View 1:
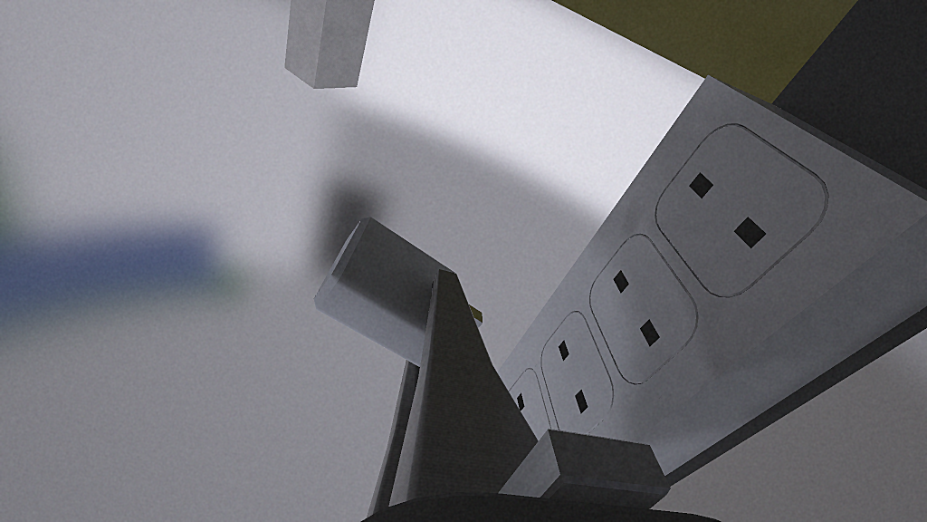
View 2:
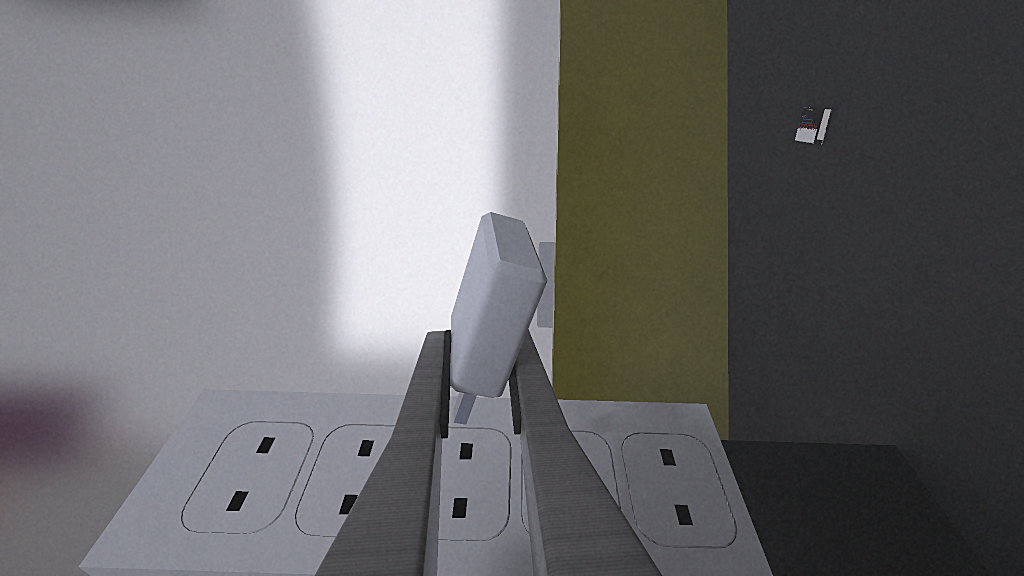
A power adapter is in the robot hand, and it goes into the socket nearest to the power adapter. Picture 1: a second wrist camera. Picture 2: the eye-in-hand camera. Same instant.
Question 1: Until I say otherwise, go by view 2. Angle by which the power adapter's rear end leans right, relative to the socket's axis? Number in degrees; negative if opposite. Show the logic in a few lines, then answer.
Tip at x=459, y=394
50 mm back along its center line: x=504, y=264
If it were straight, that would be at x=449, y=274
The difference has a component of 57.3 px right
At about 3.57 px/mm, that's 57.3 / 3.57 = 16.1 mm
Its rear end leans asin(16.1 / 50) = 19° that way, so its tip points left
So: 19
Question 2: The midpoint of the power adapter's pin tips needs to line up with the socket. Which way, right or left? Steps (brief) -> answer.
Tip at x=459, y=394, socket at x=463, y=478
Gap along the axis ≈ 35.6 mm
Pushed straight in, it lands at x=464, y=453
Its miss has a component of 3.0 px right
Scale that way ≈ 2.68 px/mm
Offset = 3.0 / 2.68 = 1.1 mm
So: Left
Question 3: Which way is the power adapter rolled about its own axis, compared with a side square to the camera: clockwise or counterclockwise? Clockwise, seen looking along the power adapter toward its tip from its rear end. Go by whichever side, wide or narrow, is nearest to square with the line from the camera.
Counterclockwise
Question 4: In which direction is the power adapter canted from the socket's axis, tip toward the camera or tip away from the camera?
Toward
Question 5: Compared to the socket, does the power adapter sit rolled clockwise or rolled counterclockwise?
Counterclockwise
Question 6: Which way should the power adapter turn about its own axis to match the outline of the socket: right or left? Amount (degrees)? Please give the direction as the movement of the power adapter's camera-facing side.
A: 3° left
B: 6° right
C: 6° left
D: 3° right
C
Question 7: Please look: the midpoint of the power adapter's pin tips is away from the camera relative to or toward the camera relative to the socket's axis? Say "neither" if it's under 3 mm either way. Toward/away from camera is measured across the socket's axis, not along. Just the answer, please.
Away
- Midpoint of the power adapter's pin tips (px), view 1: x=480, y=340
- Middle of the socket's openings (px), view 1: x=572, y=374
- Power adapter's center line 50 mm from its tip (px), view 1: x=363, y=268
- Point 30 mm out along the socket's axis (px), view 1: x=499, y=364
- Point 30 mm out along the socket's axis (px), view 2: x=458, y=429
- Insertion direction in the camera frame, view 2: [-0.02, 0.79, 0.61]
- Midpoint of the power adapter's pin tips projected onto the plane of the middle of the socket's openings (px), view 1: x=563, y=353
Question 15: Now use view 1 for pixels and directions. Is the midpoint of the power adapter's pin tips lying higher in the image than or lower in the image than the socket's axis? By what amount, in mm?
Higher, 7.2 mm
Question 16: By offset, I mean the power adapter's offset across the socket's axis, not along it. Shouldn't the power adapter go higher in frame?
No
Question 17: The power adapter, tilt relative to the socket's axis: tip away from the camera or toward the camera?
Away
